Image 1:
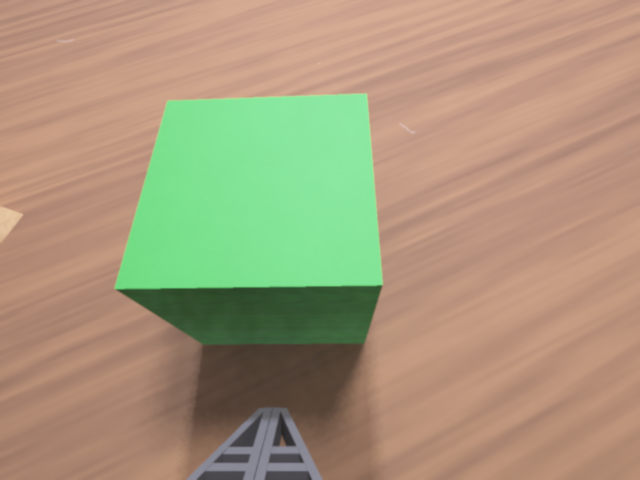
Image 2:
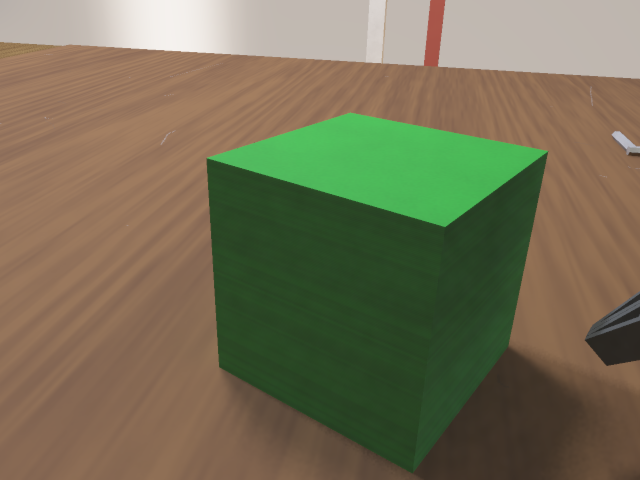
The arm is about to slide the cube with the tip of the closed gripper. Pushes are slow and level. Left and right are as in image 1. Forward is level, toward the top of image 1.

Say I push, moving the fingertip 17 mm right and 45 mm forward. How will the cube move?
It slides, and turns counterclockwise by about 20° (seen from above).

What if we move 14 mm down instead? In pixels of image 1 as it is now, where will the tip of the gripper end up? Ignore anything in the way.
[281, 420]
